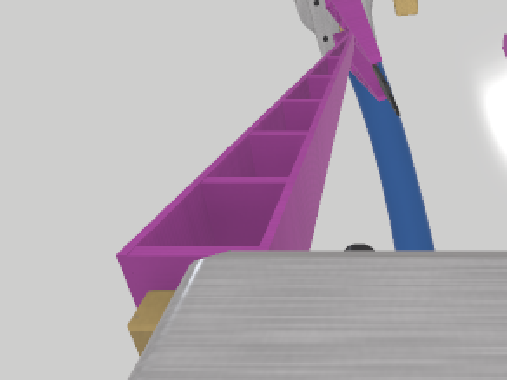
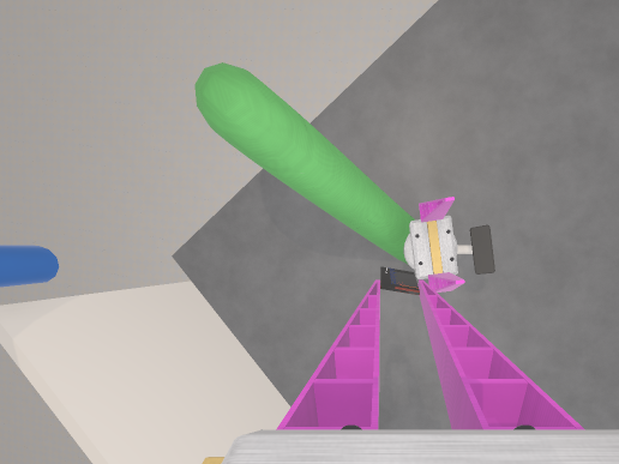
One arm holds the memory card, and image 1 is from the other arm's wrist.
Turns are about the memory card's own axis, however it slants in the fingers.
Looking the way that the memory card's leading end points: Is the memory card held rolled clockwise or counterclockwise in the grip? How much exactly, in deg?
Clockwise, 10°

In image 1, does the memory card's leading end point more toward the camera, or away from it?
Toward

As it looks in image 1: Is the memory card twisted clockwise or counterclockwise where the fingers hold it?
Counterclockwise
